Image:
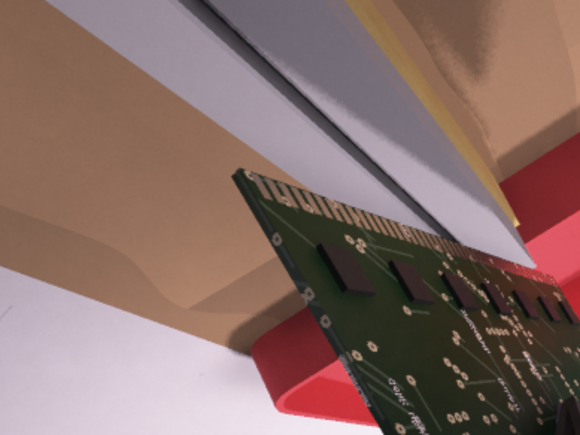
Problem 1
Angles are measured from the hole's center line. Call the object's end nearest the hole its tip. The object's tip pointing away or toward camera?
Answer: toward

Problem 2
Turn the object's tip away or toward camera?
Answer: away

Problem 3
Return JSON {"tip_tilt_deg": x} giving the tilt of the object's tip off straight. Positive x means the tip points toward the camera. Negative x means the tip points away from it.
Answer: {"tip_tilt_deg": 5}

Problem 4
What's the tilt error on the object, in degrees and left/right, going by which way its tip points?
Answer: 4° left

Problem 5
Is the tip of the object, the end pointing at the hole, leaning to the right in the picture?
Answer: No

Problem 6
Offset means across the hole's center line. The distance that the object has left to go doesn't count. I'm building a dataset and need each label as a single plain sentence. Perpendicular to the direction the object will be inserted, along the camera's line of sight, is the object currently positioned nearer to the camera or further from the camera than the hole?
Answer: It is positioned further from the camera.

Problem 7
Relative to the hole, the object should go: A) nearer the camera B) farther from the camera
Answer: A

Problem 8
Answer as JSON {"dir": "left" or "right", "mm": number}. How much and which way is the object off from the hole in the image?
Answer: {"dir": "right", "mm": 7.0}

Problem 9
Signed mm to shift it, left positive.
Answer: 7.0 mm

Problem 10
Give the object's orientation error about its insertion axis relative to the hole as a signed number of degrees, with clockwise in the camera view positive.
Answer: -11°
